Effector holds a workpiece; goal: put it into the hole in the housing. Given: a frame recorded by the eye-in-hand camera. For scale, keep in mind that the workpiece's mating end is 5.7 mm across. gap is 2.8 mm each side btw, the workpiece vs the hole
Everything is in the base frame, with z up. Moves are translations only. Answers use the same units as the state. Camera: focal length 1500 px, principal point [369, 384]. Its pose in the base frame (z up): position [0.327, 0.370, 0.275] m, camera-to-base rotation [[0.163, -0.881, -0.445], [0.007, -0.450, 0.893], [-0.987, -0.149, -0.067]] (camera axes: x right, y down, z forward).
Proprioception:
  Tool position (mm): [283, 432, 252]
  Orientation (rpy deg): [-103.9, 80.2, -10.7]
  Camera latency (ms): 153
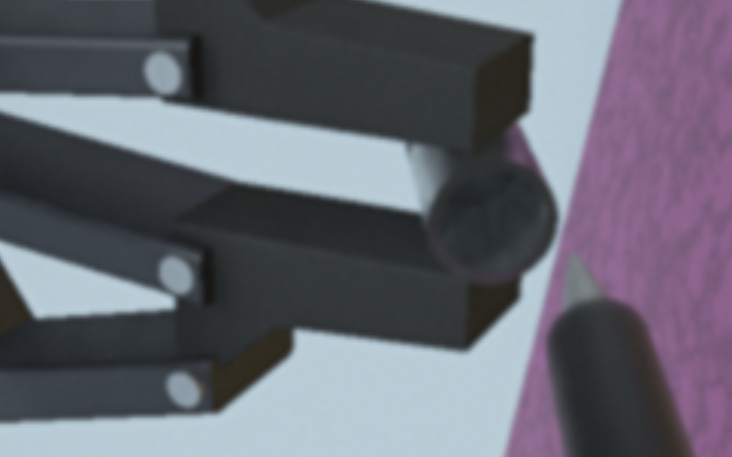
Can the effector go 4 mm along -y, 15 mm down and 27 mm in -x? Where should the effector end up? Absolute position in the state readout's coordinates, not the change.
[256, 428, 237]

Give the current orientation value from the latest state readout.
[-103.9, 80.2, -10.7]

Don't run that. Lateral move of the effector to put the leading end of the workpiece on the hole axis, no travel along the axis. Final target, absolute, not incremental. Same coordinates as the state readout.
[277, 432, 255]
